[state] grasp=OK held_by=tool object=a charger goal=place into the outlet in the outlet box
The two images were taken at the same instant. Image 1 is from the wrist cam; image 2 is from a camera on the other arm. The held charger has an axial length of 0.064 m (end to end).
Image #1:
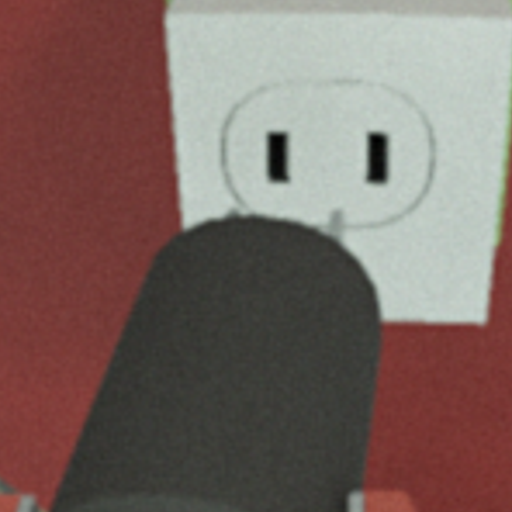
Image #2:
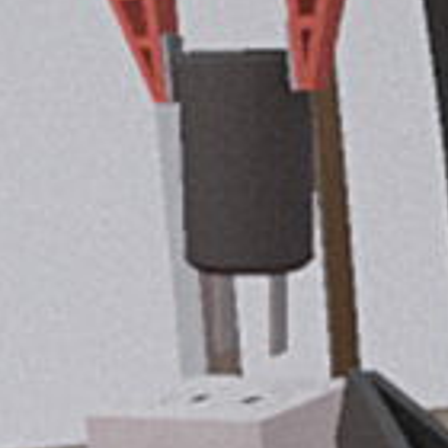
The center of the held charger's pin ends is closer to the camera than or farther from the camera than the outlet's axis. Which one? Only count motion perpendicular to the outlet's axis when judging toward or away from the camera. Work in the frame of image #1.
Farther
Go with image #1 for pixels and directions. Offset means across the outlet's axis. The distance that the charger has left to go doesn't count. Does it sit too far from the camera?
Yes.
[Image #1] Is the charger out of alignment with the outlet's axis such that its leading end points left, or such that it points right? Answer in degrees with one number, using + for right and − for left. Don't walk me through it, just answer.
+5
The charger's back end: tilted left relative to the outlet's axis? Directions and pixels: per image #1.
Yes
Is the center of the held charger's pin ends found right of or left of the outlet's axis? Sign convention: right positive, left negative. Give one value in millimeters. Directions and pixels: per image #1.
-4
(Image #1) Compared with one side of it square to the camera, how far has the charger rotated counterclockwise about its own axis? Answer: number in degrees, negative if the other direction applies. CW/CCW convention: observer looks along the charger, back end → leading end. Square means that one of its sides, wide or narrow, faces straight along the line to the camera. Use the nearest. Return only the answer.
+16
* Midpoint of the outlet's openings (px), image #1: (327, 157)
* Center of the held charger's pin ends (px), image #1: (287, 228)
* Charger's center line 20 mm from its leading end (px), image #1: (261, 321)
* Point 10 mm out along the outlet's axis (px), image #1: (325, 197)
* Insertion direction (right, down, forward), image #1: [0.03, -0.74, 0.67]
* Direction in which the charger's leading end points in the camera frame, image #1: [0.11, -0.73, 0.68]
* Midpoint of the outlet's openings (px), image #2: (224, 399)
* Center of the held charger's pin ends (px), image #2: (251, 352)
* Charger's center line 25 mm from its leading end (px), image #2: (249, 234)
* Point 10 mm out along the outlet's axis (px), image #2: (221, 352)
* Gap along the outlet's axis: 9 mm
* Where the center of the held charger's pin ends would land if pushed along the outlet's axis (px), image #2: (255, 395)
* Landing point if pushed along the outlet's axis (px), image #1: (292, 190)
